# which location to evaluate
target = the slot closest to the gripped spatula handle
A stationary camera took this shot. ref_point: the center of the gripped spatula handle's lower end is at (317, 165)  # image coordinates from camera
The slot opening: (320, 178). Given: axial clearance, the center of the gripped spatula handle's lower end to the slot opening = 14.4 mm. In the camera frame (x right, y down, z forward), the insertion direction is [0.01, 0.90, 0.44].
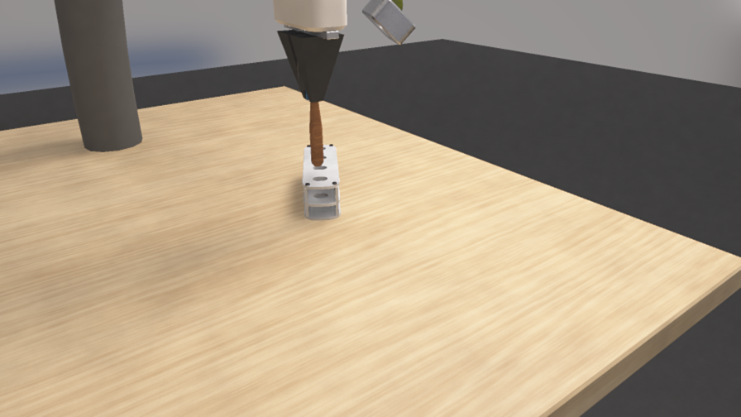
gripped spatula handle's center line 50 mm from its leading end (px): (315, 118)
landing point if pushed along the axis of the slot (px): (318, 178)
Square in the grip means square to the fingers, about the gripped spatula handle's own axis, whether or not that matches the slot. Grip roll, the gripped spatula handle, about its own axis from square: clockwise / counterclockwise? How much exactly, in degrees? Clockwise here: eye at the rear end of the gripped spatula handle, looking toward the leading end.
Can't tell exactly from this view: probably between 21.0° clockwise and 15.0° counterclockwise. A closer look or another angle would help.
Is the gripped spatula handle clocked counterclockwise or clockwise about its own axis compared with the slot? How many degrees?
Can't tell exactly from this view: probably between 6.0° counterclockwise and 42.0° counterclockwise. I'd look again from closer, or from another side.
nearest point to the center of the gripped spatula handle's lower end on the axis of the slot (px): (319, 165)
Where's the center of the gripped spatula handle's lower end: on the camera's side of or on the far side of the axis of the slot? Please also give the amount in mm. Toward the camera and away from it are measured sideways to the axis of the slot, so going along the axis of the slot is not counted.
Can't tell exactly from this view: somewhere between 3.0 mm to the camera's side and 9.0 mm to the far side. I'd look again from closer, or from another side.
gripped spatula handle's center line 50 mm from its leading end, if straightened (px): (315, 118)
